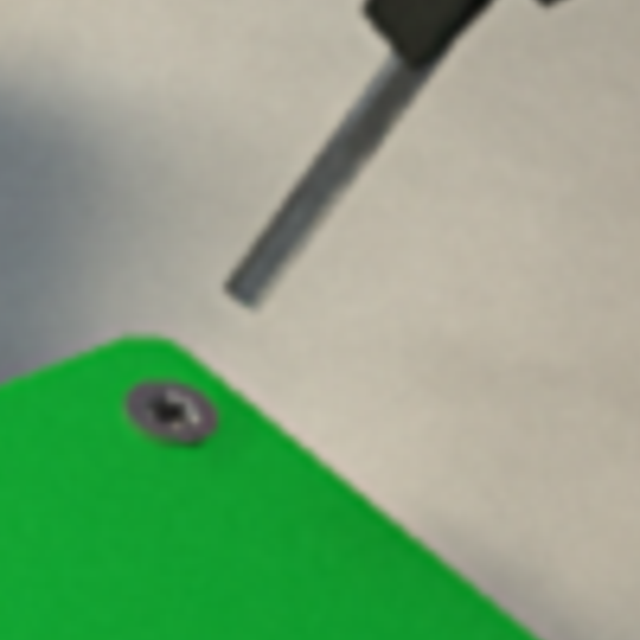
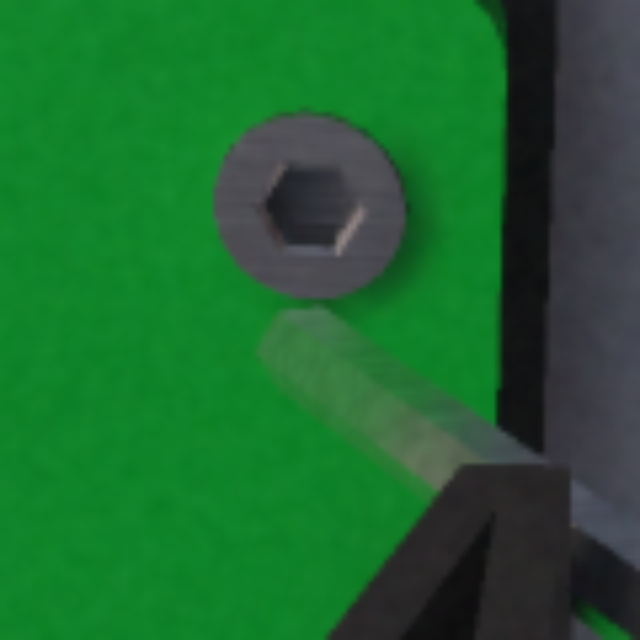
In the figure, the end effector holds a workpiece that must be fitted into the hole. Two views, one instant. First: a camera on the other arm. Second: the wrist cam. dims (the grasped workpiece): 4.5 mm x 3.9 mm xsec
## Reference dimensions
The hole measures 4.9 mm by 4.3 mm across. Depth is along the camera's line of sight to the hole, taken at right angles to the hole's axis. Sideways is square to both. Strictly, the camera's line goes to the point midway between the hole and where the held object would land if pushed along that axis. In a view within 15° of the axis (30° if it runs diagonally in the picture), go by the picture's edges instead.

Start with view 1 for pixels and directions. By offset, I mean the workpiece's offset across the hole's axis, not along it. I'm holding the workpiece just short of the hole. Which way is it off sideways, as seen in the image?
Right.

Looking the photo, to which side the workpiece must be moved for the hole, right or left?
Left

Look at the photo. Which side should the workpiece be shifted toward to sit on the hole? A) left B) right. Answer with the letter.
A

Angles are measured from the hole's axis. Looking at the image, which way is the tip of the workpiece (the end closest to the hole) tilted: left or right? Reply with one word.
left

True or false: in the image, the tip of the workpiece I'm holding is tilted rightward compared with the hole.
False

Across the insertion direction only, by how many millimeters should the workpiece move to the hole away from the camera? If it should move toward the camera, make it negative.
+0.9 mm

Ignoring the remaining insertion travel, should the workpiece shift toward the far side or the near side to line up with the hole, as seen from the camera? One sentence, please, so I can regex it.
It should shift toward the far side.

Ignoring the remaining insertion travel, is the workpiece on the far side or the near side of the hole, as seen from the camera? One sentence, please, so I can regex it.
It is on the near side.

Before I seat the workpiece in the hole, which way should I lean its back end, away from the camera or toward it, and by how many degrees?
Toward the camera, by 22 degrees.
